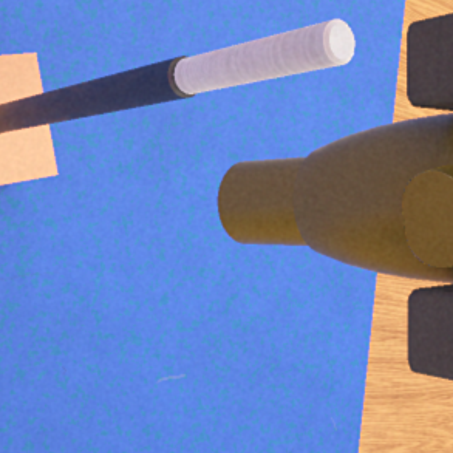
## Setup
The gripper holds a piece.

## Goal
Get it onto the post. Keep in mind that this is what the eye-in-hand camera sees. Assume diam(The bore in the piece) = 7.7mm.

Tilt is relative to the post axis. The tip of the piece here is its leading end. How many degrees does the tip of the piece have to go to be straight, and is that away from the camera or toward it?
8.0°, away from the camera
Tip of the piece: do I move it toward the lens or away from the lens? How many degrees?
Away from the lens, 8.0°
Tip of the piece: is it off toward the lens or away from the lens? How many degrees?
Toward the lens, 8.0°
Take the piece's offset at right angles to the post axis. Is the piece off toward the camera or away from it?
toward
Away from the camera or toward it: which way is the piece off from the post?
toward
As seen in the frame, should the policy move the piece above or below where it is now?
Above
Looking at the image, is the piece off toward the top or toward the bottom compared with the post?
It's off toward the bottom of the image.
